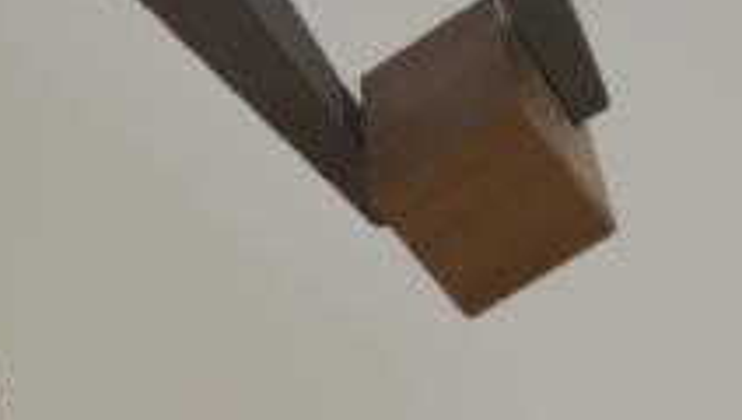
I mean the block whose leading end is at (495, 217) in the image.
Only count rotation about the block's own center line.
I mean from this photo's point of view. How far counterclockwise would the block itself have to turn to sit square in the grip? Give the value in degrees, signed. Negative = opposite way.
-5

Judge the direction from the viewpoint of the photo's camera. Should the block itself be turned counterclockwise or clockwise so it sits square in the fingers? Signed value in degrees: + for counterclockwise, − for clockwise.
-5

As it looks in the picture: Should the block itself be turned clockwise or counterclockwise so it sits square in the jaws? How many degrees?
Clockwise, 5 degrees
